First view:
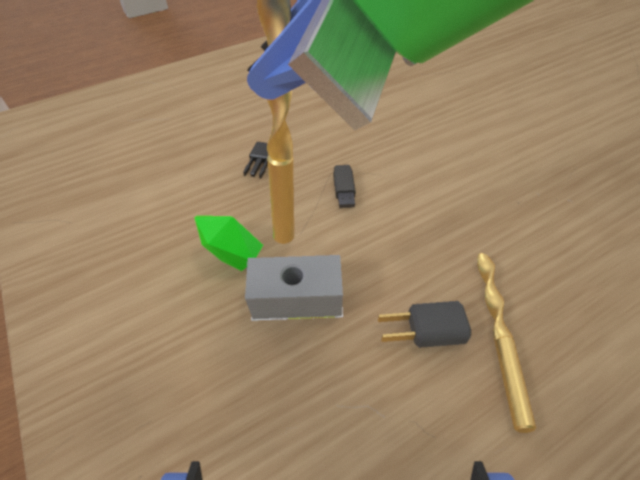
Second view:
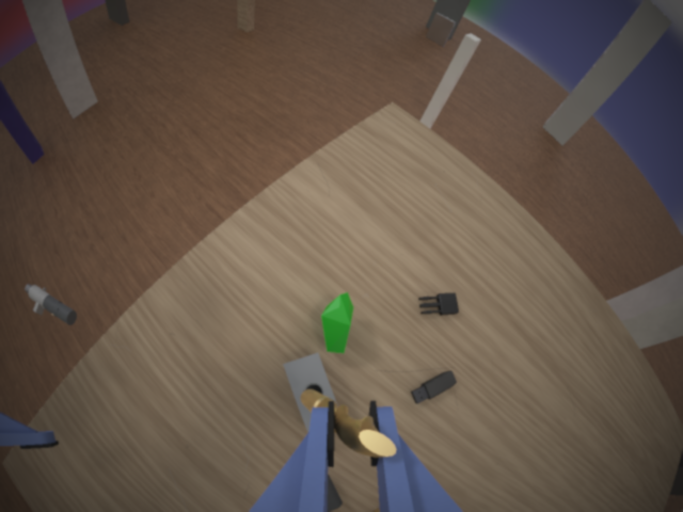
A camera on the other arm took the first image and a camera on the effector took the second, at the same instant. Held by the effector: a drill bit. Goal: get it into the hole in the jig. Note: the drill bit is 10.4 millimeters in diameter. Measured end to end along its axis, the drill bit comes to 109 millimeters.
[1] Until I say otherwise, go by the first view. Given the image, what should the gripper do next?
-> Swing the drill bit's rear end 4 degrees to the left and 7 degrees toward the viewer, pivoting on its leading end. Move the drill bit 1.4 mm to the right and 2.5 mm away from the viewer. Then push it straight in.
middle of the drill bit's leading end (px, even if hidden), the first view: (283,237)
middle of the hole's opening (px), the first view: (292,275)
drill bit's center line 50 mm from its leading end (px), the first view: (280,153)
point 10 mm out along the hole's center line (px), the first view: (291,266)
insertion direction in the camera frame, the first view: [0.02, 0.56, 0.83]
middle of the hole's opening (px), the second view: (314,392)
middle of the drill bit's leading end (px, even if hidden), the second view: (309,397)
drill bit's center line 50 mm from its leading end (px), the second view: (326,410)
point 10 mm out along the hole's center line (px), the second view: (314,393)
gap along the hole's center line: 42.3 mm
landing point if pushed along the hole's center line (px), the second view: (309,392)
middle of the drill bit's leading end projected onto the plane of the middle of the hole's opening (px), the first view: (290,279)
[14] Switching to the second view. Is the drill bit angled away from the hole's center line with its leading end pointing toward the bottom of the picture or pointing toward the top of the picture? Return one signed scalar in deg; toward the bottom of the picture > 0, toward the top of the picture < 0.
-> -1
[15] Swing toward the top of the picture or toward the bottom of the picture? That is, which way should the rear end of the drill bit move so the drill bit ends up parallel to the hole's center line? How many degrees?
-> up, 1 degree
